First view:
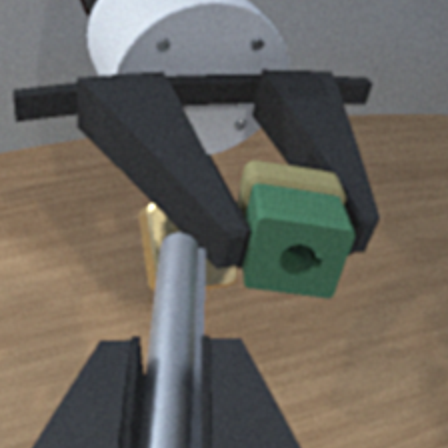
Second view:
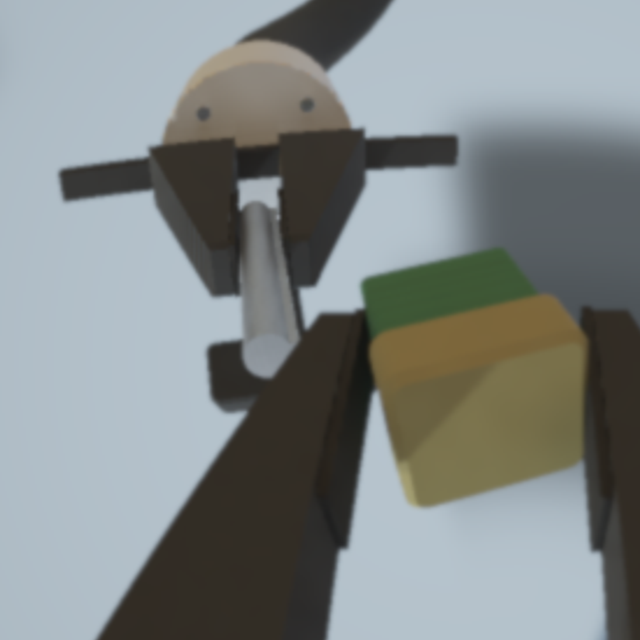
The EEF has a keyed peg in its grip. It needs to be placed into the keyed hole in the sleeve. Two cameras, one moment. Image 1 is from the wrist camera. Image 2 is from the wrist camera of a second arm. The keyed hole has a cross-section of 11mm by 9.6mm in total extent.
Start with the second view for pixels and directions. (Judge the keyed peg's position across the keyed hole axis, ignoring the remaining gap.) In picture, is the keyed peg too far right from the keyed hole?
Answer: No

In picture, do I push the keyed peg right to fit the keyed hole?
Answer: Yes

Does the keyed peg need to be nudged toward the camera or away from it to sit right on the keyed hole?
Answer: Toward it

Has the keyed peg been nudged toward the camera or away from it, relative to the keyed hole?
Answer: Away from it
